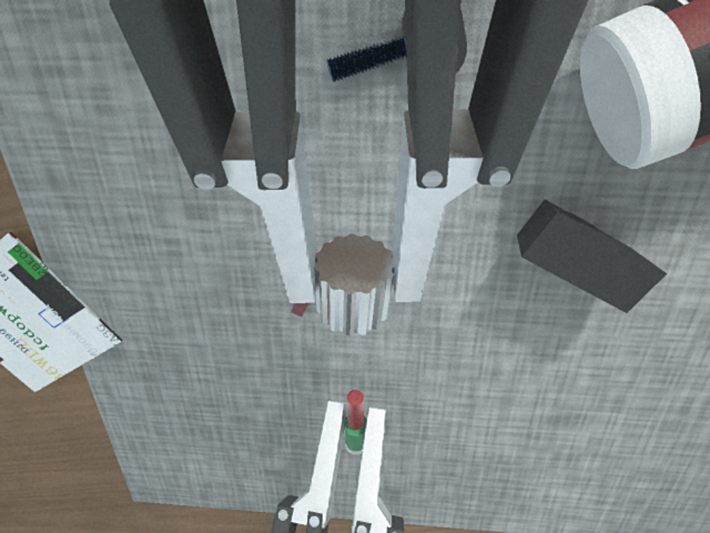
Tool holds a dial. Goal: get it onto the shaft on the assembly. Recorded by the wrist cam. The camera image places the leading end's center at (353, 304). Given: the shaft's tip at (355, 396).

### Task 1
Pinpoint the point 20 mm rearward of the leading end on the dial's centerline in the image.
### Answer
(354, 267)
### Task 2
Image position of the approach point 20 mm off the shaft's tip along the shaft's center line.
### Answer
(354, 375)
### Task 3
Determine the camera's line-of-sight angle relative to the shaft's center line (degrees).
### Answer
25.5°
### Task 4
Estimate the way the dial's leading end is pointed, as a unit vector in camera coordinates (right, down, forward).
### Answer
[-0.04, 0.66, 0.75]
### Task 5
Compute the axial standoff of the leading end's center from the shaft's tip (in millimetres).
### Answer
67.2 mm
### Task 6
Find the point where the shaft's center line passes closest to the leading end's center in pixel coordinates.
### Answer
(353, 310)
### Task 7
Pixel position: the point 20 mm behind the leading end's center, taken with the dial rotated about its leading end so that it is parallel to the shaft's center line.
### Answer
(352, 267)
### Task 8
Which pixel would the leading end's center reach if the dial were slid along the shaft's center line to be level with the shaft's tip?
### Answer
(355, 391)
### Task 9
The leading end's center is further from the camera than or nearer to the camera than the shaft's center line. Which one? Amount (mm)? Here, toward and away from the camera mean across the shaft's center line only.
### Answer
Further, 2.5 mm
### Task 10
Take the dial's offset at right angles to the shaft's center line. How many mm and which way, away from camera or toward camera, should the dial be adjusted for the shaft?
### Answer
2.5 mm toward the camera.
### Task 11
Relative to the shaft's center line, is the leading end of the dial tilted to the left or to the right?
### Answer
Left
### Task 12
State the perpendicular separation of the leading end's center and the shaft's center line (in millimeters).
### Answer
2.5 mm
